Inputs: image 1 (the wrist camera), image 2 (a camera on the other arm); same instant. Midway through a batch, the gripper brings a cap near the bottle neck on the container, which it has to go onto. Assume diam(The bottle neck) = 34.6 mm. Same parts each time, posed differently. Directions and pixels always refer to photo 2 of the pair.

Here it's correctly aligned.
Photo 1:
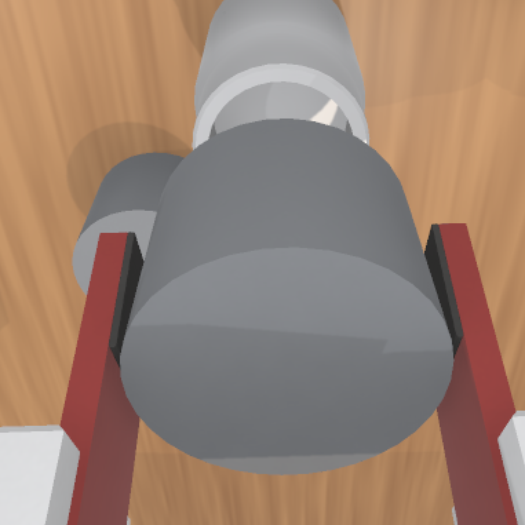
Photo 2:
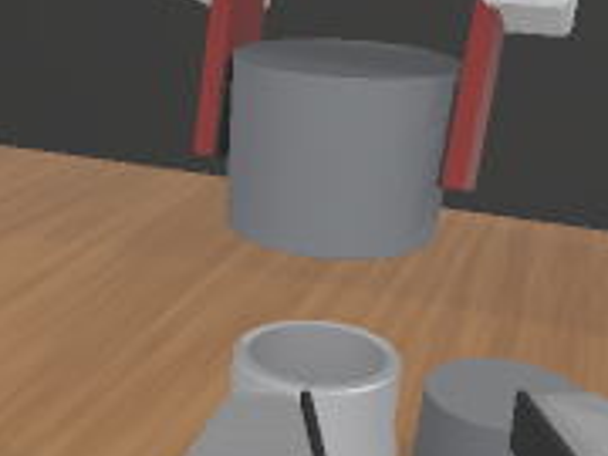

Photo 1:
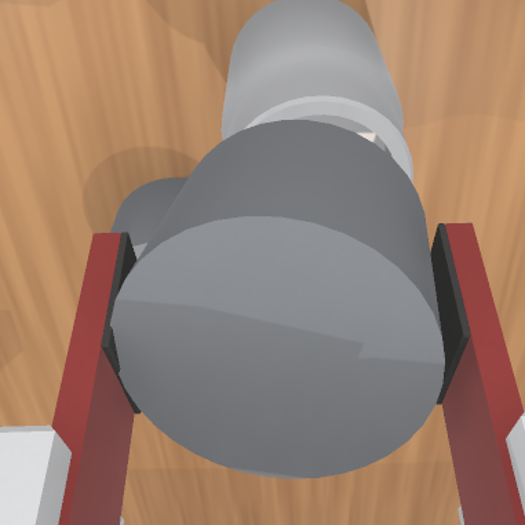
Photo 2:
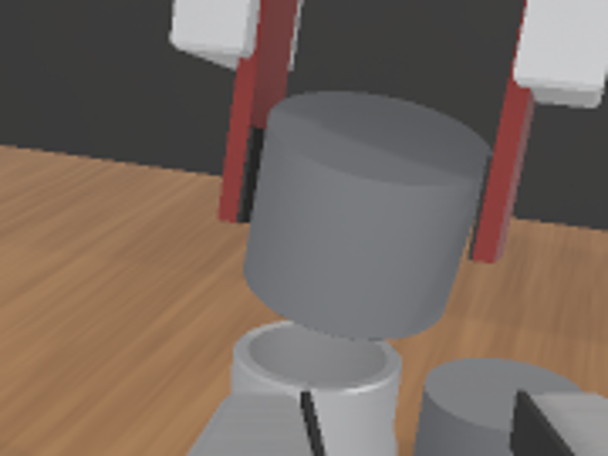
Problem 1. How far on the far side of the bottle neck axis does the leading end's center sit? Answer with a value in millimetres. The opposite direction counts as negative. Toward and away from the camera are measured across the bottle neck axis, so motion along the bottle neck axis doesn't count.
-1.0
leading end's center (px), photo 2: (344, 283)

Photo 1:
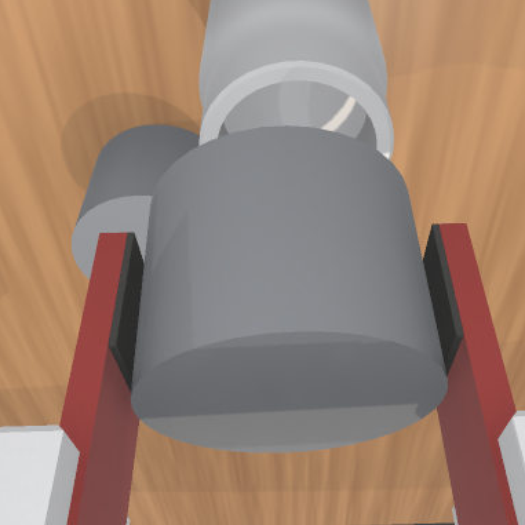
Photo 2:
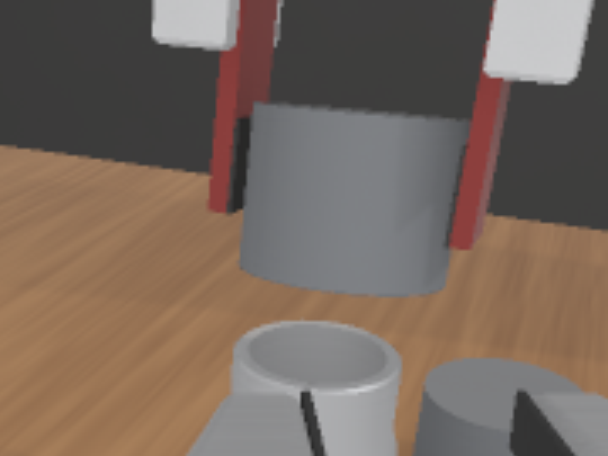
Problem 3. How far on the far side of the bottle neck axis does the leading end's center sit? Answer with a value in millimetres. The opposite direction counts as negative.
-0.9
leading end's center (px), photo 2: (340, 274)

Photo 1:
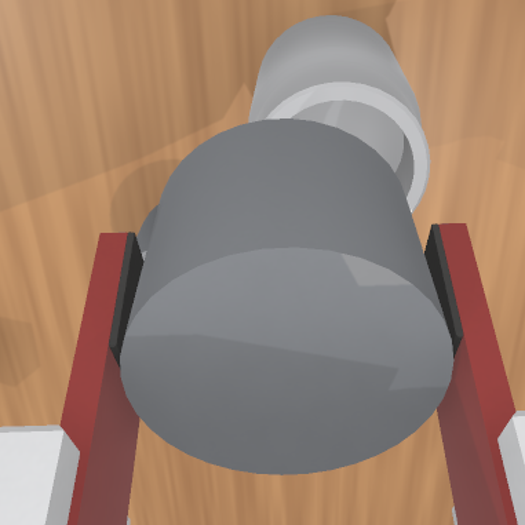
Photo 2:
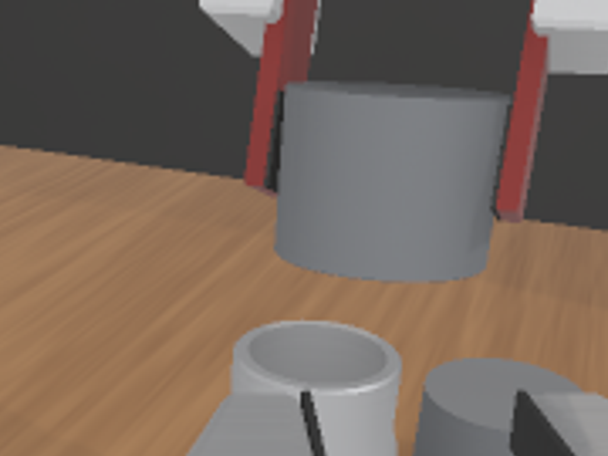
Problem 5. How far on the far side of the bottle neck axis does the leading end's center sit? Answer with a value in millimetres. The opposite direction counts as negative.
-1.4
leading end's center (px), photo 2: (378, 257)
